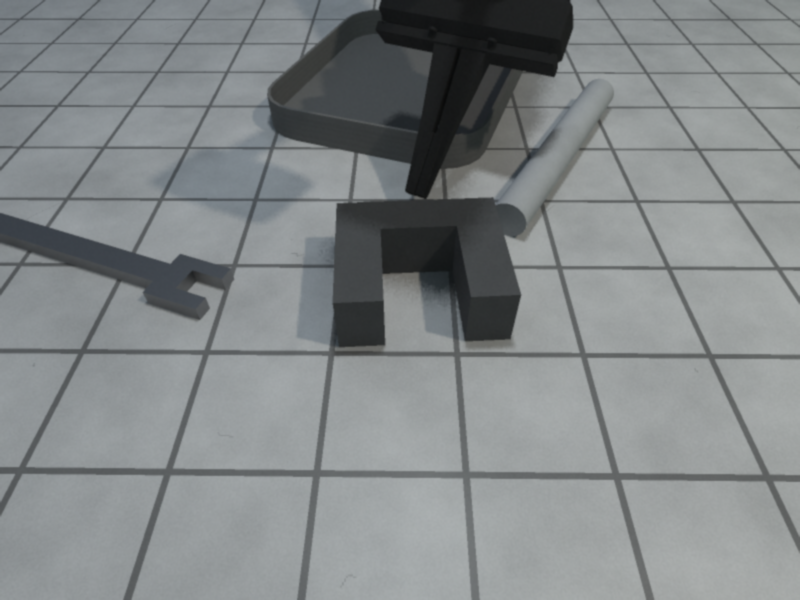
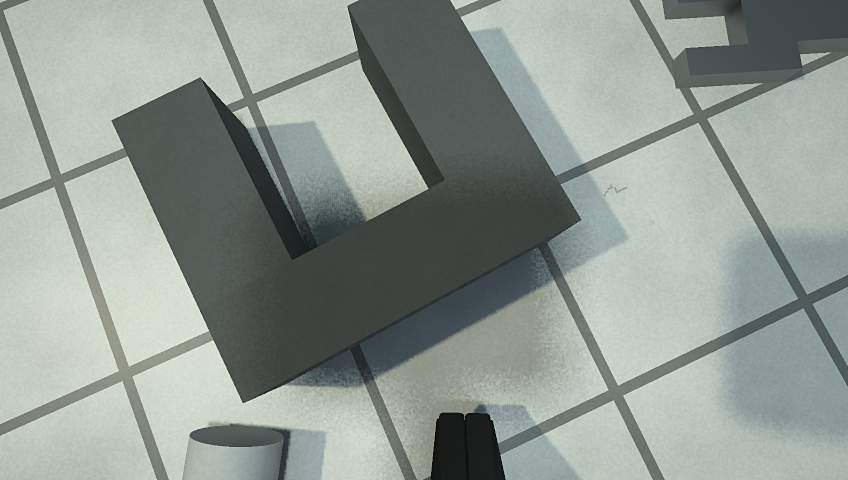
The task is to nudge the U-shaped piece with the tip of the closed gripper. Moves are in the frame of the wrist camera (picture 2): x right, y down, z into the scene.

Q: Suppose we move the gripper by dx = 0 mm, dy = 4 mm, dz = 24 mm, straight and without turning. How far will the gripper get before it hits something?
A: About 11 mm
